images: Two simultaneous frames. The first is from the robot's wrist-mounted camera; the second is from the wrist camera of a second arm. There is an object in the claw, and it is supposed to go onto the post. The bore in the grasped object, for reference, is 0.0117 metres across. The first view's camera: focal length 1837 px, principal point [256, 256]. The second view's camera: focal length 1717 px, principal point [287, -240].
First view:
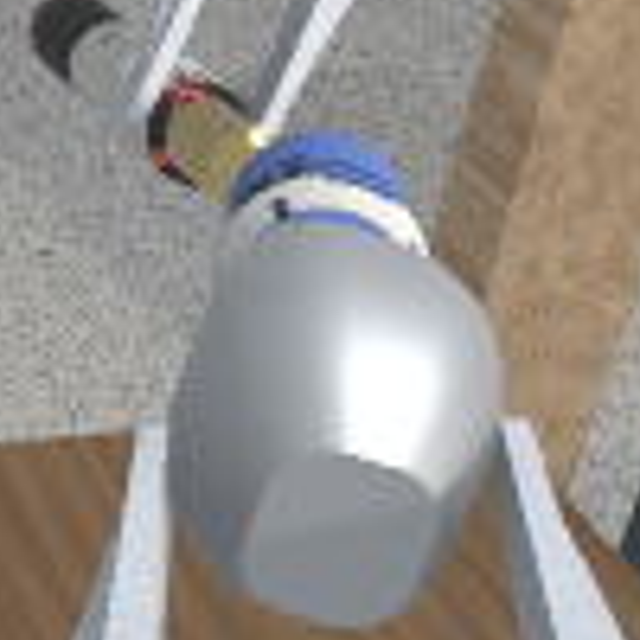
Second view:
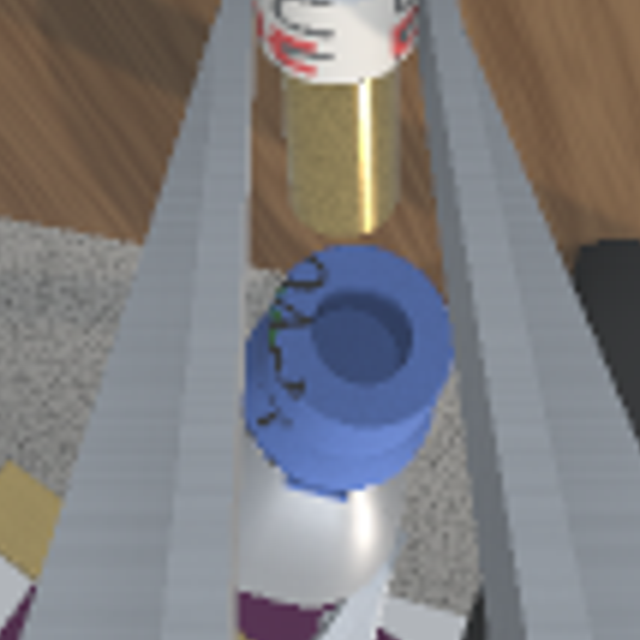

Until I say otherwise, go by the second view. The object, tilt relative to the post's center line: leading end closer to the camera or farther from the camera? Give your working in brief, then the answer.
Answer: Leading end at [362, 333]
50 mm back along its center line: [296, 469]
If it were straight, that would be at [368, 570]
The difference has a component of 91.0 px farther from the camera
At about 7.08 px/mm, that's 91.0 / 7.08 = 12.9 mm
Its back end leans asin(12.9 / 50) = 15° that way, so its leading end points closer to the camera
=> Closer
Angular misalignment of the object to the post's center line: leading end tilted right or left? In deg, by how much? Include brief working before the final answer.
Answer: Leading end at [362, 333]
50 mm back along its center line: [296, 469]
If it were straight, that would be at [368, 570]
The difference has a component of 70.7 px left
At about 7.52 px/mm, that's 70.7 / 7.52 = 9.4 mm
Its back end leans asin(9.4 / 50) = 11° that way, so its leading end points right
=> Right, 11 degrees
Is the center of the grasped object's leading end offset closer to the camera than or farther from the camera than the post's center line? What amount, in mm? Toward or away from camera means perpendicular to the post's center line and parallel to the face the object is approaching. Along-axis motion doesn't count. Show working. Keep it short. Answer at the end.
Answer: The second view: leading end at [362, 333], post at [343, 205]
The first view: leading end at [317, 215], post at [253, 176]
Let g be the gap along the axis, d the offset away from the second view's camera, and s the offset to the right in the second view
s ≈ 1.5 mm
In the second view it looks 14.1 mm out along the axis: 0.64 g - 0.77 d = 14.1
In the first view it looks -1.1 mm across the axis (down is positive): 0.98 d - 0.19 s = -1.1
Solving: g = 21.0 mm, d = -0.8 mm
=> Closer, 0.8 mm
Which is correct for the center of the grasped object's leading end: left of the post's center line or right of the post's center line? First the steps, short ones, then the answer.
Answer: Leading end at [362, 333], post at [343, 205]
Gap along the axis ≈ 21.1 mm
Pushed straight on, it lands at [358, 211]
Its miss has a component of 14.4 px right
Scale that way ≈ 9.4 px/mm
Offset = 14.4 / 9.4 = 1.5 mm
=> Right
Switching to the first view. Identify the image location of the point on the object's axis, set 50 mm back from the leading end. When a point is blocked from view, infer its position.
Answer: [331, 418]
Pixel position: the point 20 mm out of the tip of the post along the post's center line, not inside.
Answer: [300, 214]
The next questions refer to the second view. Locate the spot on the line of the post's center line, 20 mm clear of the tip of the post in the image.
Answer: [348, 321]
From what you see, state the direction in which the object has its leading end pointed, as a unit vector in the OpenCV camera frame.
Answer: [0.15, -0.63, -0.77]
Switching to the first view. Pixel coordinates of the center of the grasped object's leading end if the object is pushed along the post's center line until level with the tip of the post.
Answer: [265, 175]
